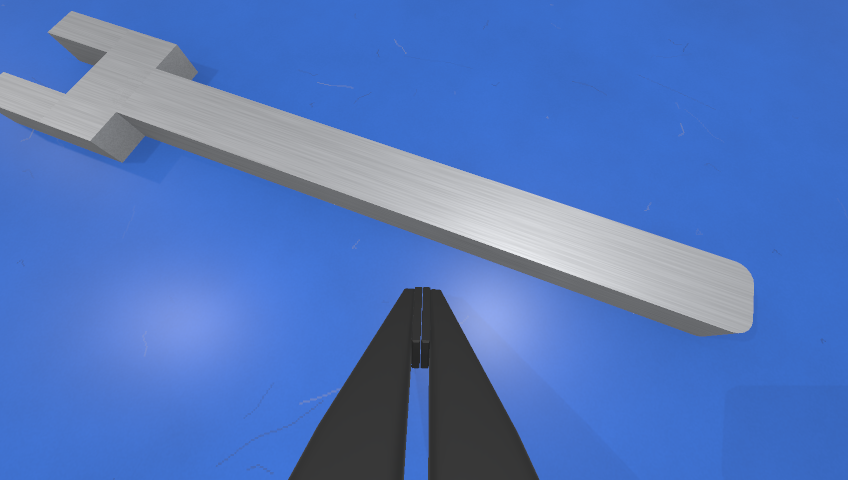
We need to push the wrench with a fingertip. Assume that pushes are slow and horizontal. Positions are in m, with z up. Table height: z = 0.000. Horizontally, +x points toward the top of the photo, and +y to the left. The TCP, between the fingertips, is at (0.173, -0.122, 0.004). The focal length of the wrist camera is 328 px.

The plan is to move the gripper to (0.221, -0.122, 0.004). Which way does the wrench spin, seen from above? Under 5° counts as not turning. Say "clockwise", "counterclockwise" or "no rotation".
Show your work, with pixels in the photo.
The push goes from (422, 299) to (422, 175).
In the photo, it goes mostly up.
The center of mass is at (312, 159).
The push's line passes right of the center of mass.
Pushing up, right of the center of mass, turns it counterclockwise.
Answer: counterclockwise

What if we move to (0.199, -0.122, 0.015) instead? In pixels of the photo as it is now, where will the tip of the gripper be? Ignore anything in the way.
(422, 215)

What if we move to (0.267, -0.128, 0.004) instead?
(436, 85)
